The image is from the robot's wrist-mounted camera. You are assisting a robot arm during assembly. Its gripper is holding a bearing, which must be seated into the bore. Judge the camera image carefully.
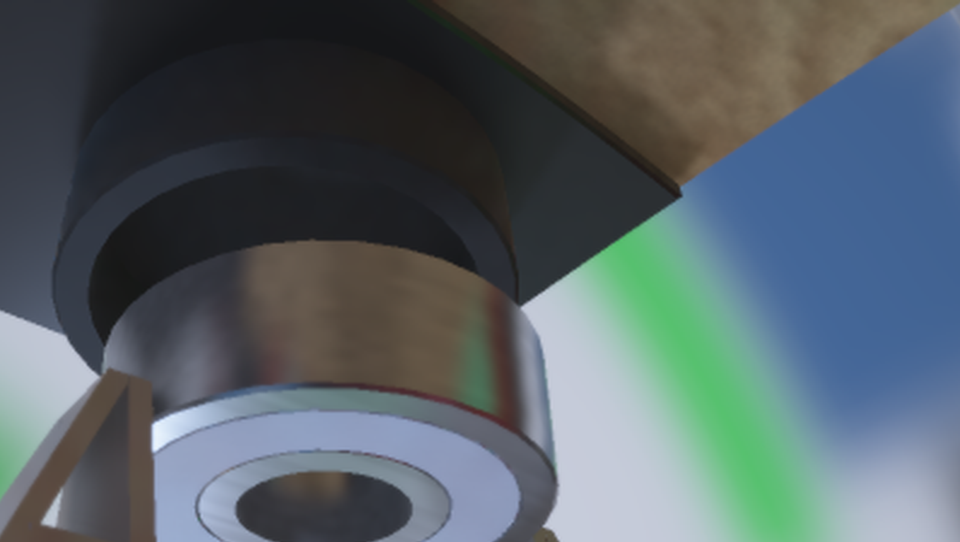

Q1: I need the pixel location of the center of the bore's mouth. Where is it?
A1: (284, 311)
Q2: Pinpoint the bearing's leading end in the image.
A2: (323, 382)
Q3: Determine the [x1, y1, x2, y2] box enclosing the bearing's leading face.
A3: [104, 240, 543, 483]
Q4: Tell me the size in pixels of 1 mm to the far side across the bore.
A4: 7.0
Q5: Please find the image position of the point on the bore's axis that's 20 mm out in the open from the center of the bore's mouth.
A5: (280, 500)
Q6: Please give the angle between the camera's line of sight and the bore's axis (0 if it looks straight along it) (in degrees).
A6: 50
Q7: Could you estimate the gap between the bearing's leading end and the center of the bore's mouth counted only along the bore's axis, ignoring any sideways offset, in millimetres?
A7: 12
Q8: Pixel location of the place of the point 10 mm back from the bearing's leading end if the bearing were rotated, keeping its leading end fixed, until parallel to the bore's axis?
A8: (324, 488)
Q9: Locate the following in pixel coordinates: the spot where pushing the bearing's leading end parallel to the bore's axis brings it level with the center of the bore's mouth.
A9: (323, 275)
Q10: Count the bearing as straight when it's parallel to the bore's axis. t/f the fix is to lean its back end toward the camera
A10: true
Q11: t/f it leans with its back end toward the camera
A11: false
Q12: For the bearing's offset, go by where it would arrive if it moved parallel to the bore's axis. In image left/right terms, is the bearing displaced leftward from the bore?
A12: No
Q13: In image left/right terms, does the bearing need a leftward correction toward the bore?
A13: Yes
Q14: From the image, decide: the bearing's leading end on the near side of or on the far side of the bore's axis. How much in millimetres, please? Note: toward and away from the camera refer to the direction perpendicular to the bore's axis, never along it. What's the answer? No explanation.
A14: 5 mm to the near side
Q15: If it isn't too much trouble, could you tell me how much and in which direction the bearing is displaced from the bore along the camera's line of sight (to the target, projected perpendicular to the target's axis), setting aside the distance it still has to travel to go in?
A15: 5 mm toward the camera
